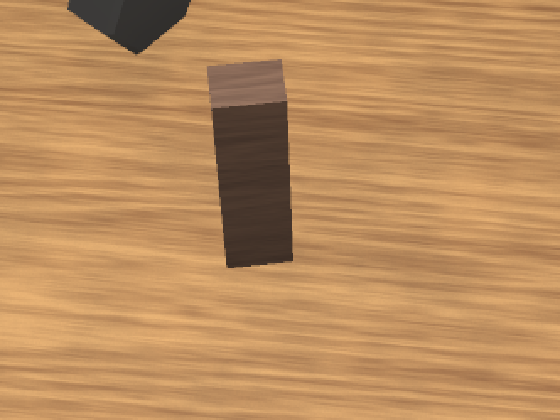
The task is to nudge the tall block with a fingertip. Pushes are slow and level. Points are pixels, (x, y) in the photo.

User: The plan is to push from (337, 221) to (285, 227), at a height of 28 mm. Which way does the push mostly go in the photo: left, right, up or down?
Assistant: left

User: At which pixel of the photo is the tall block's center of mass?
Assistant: (252, 169)

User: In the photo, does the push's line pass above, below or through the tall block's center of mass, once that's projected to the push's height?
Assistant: Below it

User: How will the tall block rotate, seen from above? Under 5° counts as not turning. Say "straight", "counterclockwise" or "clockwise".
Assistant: clockwise
